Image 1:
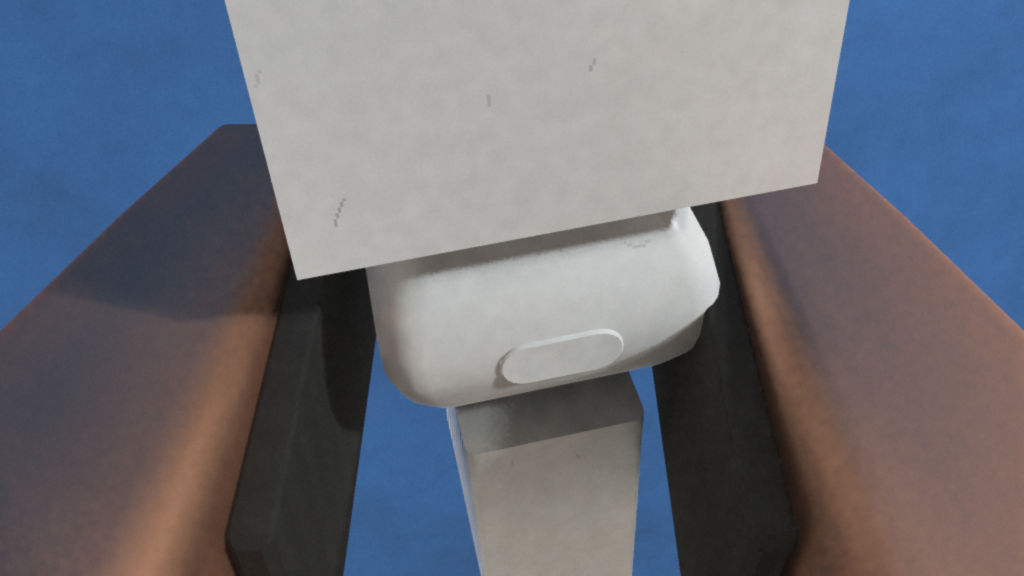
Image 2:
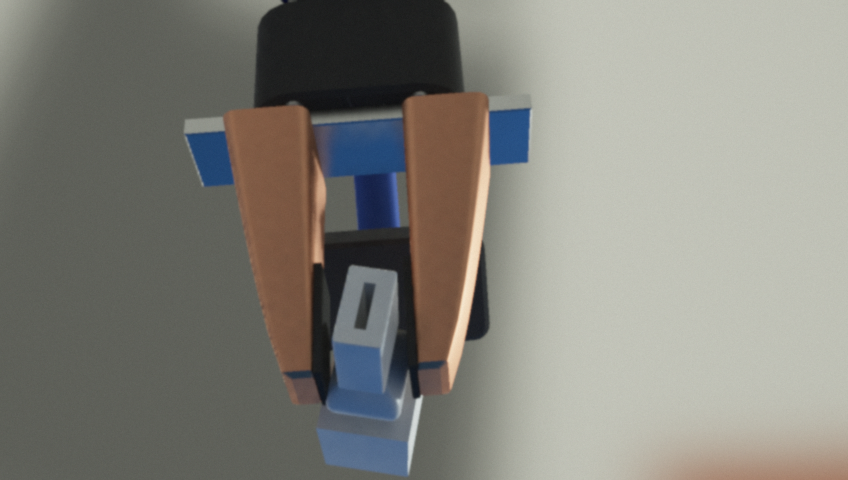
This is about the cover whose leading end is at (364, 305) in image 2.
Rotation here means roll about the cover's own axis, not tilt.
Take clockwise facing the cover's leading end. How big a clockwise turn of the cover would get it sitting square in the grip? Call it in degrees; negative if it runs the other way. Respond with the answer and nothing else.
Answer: -12

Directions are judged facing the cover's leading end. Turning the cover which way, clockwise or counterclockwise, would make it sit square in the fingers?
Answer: Counterclockwise

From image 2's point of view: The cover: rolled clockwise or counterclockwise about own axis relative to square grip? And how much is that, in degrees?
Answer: Clockwise, 12°
